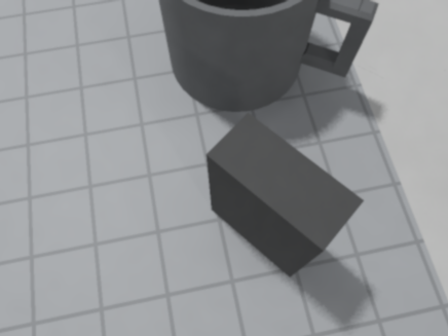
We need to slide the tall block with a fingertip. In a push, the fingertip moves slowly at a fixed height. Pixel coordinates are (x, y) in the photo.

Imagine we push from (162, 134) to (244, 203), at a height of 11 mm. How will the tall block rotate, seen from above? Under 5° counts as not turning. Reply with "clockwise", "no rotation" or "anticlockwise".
no rotation
